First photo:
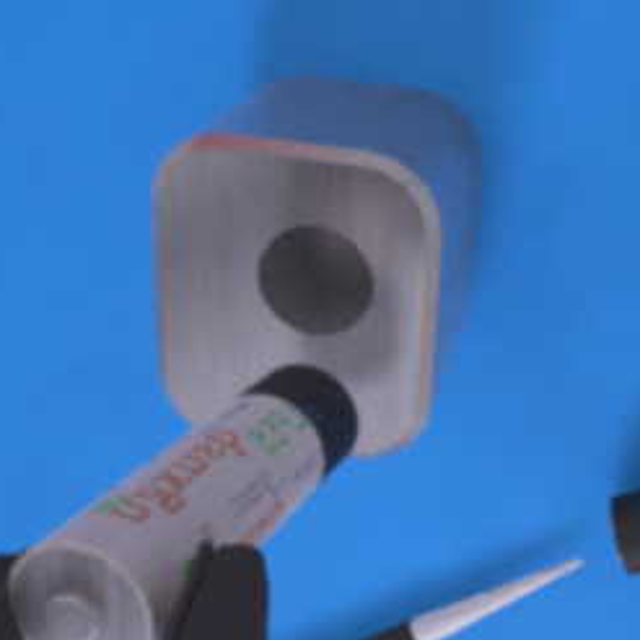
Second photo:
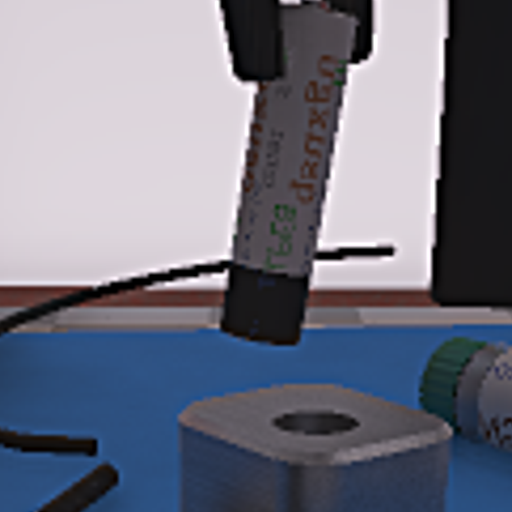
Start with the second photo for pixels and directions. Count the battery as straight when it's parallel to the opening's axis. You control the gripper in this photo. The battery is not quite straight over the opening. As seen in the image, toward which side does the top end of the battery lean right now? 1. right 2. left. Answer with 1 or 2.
1

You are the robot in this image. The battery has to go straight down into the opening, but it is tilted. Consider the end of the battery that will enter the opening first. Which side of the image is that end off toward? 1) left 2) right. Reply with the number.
1

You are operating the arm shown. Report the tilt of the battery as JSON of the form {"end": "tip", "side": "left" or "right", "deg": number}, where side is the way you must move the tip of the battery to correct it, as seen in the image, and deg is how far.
{"end": "tip", "side": "right", "deg": 9}

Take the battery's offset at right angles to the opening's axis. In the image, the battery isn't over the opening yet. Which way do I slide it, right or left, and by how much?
Right, 10.1 mm

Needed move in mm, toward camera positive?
9.1 mm

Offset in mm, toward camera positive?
-9.1 mm

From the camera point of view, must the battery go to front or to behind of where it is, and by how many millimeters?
To front, 9.1 mm

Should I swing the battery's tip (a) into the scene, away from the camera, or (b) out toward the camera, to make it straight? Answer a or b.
a

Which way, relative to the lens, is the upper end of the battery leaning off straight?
Away from the lens

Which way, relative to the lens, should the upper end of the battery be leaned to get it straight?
Toward the lens
